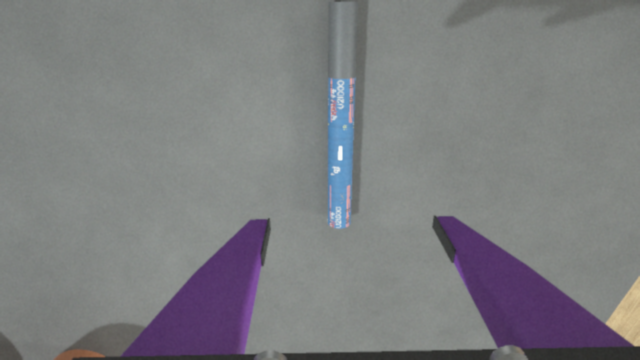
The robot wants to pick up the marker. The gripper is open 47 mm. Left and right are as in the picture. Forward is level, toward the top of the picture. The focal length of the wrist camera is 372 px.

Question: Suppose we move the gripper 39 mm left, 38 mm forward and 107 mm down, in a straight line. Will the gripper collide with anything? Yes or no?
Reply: No

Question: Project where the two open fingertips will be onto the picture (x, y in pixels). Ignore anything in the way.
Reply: (212, 48) and (305, 47)

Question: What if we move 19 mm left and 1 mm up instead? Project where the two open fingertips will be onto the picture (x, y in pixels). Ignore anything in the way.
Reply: (205, 226) and (369, 223)

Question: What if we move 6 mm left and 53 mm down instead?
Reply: (270, 157) and (382, 155)
